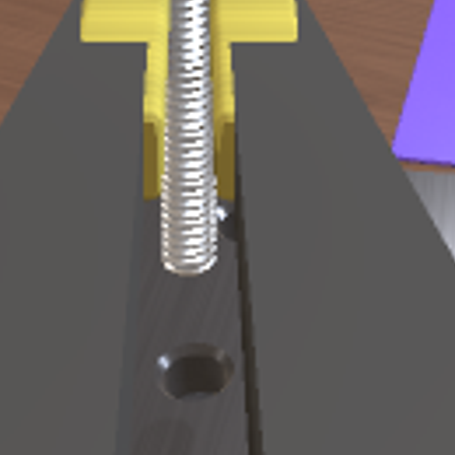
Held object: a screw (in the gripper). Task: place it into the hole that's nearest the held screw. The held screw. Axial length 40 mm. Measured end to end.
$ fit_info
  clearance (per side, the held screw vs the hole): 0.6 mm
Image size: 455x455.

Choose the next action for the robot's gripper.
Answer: Tilt the screw's rear end 4.4 degrees to the left, pivoting on its tip. Move the screw 3.5 mm toward the viewer. Then guide it straight in.
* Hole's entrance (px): x=194, y=371
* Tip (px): x=187, y=260
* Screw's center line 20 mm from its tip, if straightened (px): x=174, y=98
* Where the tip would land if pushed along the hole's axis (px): x=195, y=348
